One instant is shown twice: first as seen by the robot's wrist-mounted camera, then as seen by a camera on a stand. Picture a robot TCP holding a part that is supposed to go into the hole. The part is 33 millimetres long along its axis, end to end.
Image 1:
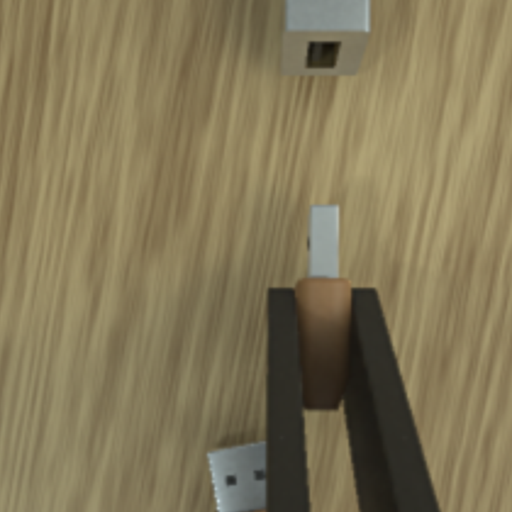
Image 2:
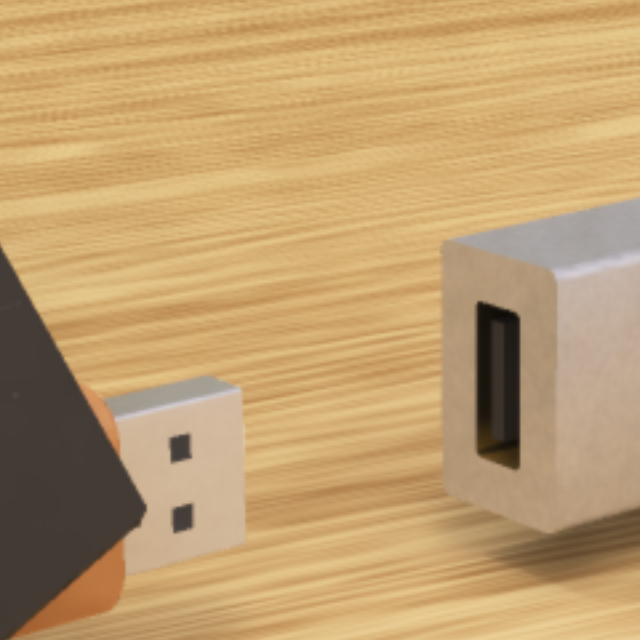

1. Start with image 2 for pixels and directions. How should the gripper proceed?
It's lined up and straight, so guide it straight in.

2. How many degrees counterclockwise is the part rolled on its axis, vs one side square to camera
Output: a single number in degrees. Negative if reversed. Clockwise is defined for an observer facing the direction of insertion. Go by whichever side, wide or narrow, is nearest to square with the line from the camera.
-22

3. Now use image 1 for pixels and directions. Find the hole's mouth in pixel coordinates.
(322, 55)

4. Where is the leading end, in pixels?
(321, 210)

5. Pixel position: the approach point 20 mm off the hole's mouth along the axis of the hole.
(322, 175)

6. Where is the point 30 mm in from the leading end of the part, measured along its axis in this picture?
(320, 388)

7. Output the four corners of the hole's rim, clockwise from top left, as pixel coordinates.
(308, 40), (341, 41), (335, 68), (305, 68)

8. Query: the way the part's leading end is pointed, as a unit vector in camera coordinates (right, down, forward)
[0.00, -1.00, -0.02]

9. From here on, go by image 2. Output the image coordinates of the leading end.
(228, 459)

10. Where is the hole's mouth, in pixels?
(497, 385)

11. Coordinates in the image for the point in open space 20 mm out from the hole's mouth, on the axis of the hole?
(291, 438)

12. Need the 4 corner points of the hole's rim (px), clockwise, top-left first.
(475, 299), (520, 313), (520, 472), (475, 455)

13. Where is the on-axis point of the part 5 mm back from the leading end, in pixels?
(171, 473)

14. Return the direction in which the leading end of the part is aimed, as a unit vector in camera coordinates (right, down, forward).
[0.81, -0.20, 0.56]

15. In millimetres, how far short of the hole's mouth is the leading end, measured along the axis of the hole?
26 mm

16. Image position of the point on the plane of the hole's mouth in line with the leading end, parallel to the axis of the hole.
(497, 389)

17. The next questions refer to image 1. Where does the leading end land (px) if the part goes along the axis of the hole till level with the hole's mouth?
(322, 55)
